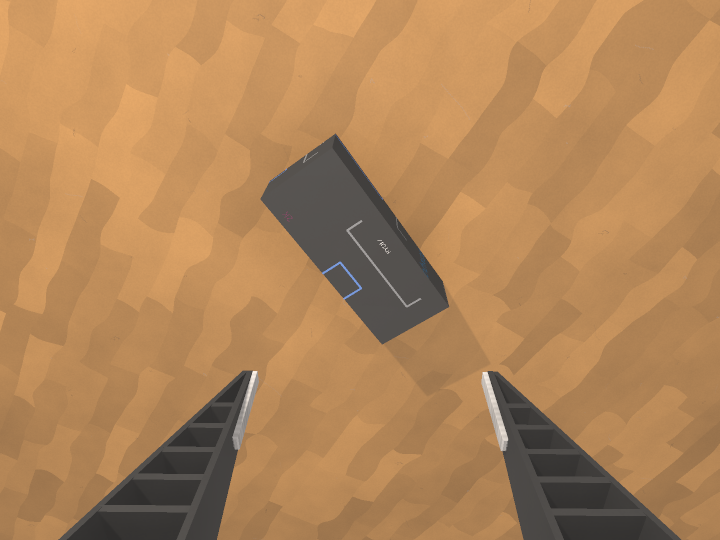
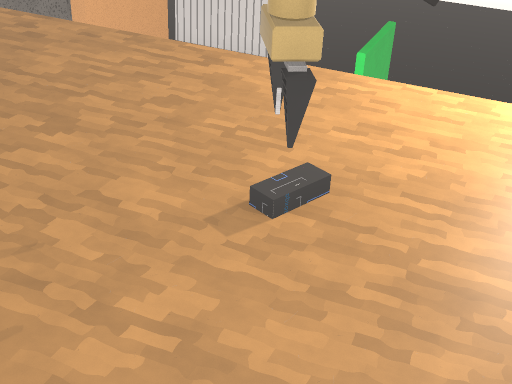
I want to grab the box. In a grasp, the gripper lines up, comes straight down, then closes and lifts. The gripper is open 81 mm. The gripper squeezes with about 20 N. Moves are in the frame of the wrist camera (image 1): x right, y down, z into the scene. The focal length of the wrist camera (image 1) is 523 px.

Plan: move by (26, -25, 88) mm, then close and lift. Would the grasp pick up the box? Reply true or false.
false
